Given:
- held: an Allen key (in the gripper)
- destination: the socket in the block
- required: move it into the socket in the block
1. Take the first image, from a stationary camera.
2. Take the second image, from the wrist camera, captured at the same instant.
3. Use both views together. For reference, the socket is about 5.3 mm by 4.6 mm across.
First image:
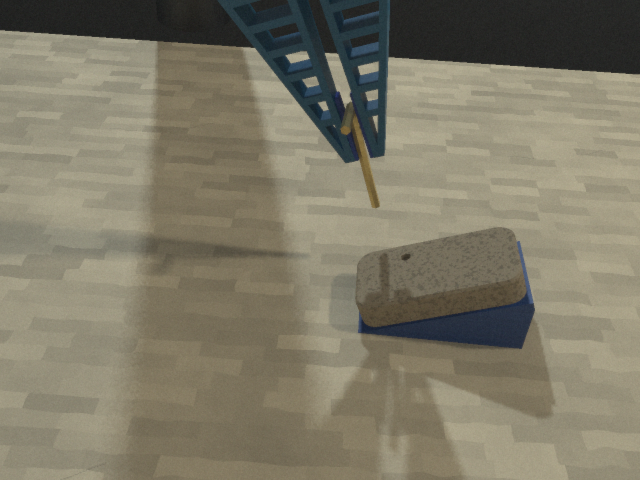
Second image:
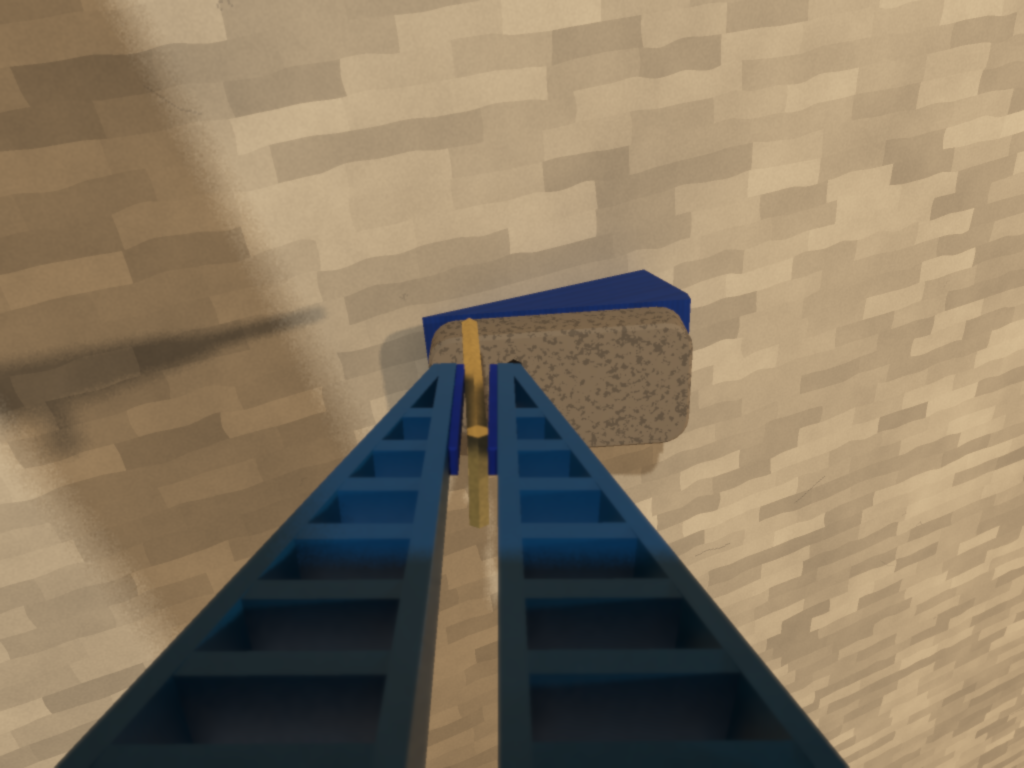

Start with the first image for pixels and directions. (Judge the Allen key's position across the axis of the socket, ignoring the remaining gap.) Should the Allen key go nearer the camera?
Yes

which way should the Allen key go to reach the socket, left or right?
right

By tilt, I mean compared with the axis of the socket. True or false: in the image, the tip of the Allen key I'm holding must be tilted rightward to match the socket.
True
